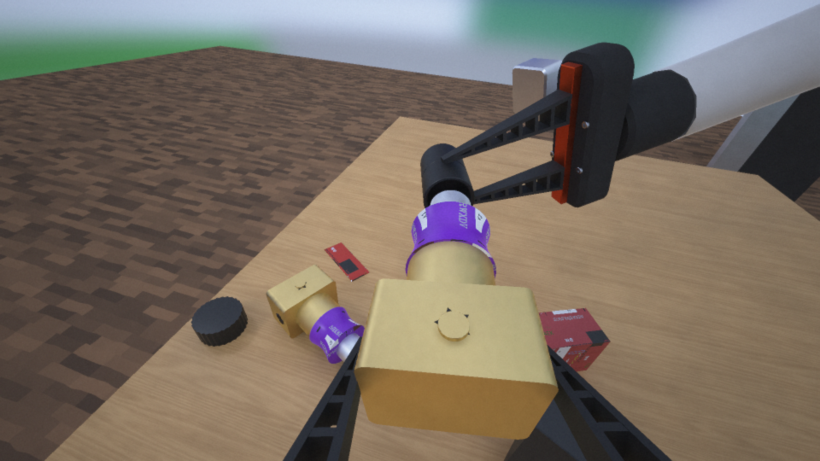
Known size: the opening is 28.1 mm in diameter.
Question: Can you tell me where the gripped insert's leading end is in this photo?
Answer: (450, 206)
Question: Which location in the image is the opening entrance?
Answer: (449, 200)
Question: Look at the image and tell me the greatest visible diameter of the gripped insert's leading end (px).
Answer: 39 px
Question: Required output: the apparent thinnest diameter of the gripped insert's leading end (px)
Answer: 31 px
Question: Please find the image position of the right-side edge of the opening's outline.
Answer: (470, 195)
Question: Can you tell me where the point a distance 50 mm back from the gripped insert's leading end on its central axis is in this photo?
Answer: (450, 266)
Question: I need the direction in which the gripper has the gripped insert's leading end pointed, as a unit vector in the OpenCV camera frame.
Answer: [0.10, -0.64, 0.76]
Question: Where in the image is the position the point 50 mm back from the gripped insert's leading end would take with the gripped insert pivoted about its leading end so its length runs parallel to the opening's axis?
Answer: (462, 262)
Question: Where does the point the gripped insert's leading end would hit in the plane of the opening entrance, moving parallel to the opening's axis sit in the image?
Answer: (448, 197)
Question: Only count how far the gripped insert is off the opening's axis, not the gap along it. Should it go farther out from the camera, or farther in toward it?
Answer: Farther out from the camera, 2.6 mm.
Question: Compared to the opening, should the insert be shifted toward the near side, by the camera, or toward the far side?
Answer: Toward the far side, 2.6 mm.
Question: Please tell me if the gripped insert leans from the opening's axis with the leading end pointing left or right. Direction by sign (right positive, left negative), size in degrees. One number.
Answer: +7
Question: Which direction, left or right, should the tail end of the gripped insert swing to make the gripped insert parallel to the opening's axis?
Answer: Right
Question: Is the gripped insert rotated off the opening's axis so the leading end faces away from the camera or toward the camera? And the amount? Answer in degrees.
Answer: Toward, 1°
